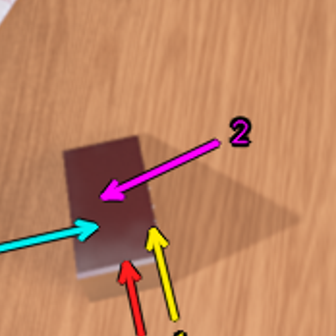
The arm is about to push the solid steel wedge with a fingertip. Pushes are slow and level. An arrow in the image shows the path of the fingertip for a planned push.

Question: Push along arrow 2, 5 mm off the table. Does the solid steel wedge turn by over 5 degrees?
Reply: Yes

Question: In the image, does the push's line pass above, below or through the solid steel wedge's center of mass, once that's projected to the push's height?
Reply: Above it

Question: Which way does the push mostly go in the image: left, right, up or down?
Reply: left

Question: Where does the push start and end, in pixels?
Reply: From (216, 143) to (104, 196)
